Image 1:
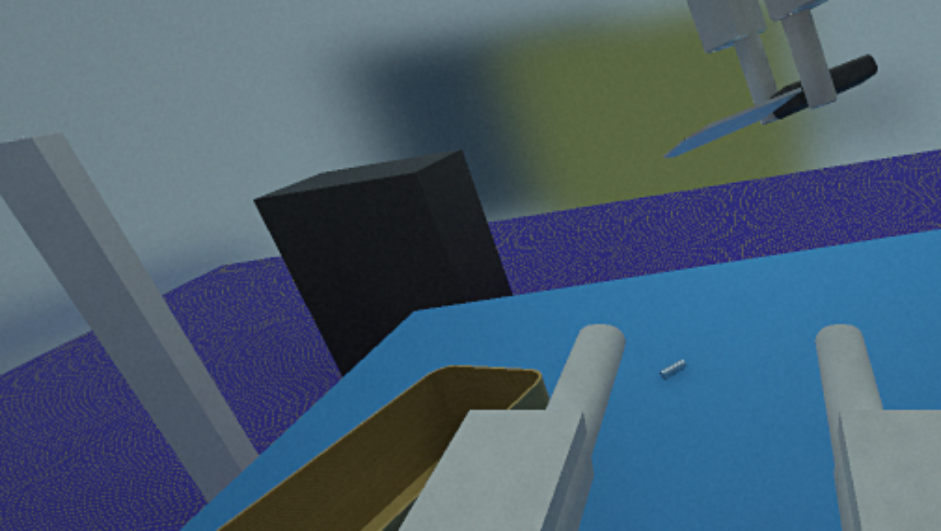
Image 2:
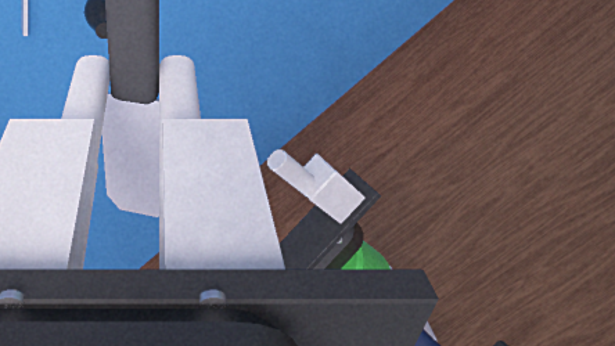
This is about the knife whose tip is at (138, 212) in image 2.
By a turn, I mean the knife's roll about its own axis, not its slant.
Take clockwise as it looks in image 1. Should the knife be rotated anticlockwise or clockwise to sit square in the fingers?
Clockwise
